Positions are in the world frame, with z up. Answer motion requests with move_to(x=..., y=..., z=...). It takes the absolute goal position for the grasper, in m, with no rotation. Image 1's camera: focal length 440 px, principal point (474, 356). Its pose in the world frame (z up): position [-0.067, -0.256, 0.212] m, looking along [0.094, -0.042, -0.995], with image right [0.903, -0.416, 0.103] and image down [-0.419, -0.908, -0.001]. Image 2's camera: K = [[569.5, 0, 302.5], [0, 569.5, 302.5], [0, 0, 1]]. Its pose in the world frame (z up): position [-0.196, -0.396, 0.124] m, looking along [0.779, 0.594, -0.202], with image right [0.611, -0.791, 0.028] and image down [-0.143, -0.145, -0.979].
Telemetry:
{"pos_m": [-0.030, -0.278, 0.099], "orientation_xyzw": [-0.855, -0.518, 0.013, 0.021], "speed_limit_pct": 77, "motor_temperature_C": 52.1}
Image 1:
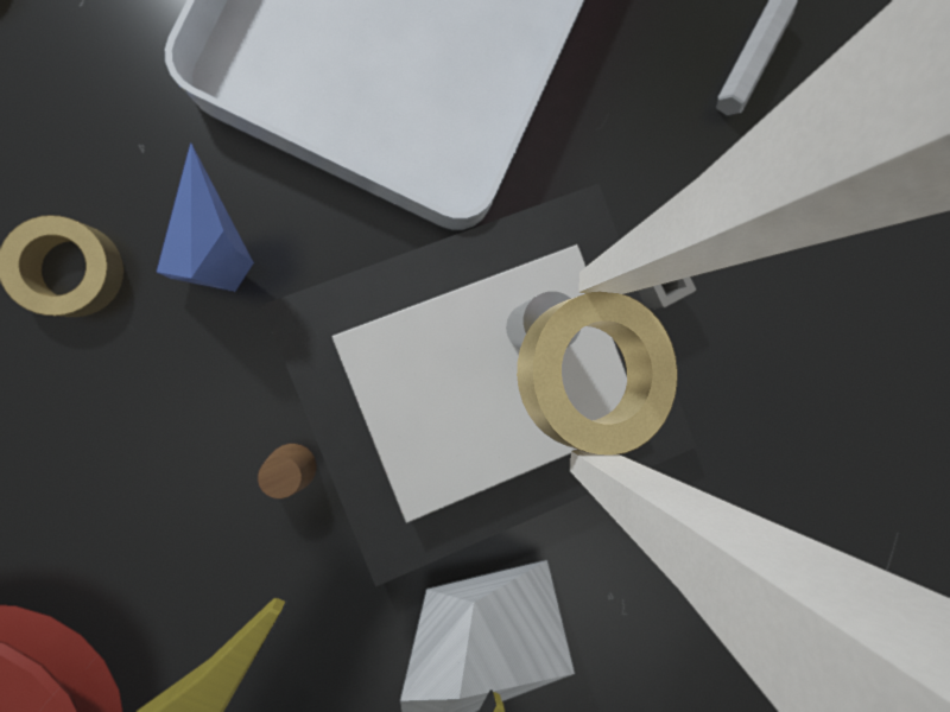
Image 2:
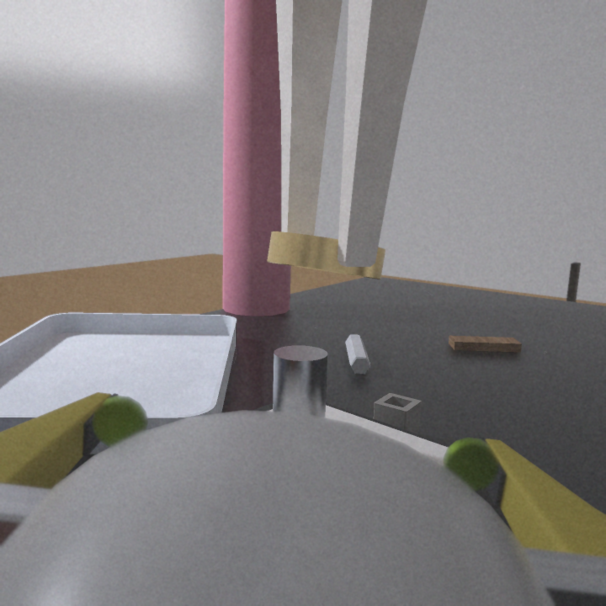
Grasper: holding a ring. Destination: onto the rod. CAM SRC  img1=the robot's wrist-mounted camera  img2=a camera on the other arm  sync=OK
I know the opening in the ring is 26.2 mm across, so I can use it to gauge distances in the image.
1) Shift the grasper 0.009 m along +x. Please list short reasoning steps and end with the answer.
Now at [-0.030, -0.278, 0.099]
Move by [0.009, 0.000, 0.000]
x: -0.030 + 0.009 = -0.021
y: -0.278 + 0.000 = -0.278
z: 0.099 + 0.000 = 0.099
=> move_to(x=-0.021, y=-0.278, z=0.099)
